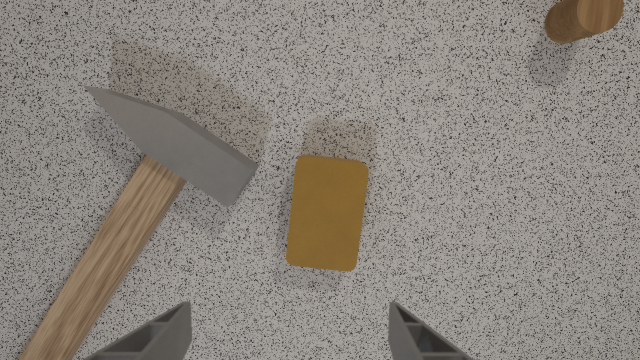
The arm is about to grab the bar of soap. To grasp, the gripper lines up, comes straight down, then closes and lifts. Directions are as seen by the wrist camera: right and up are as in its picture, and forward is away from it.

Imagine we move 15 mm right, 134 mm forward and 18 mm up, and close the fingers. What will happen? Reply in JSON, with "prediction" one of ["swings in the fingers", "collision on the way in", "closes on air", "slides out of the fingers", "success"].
{"prediction": "success"}

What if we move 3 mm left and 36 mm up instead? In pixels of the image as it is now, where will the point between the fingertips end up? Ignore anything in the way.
[283, 228]

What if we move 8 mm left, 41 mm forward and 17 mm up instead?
[280, 255]
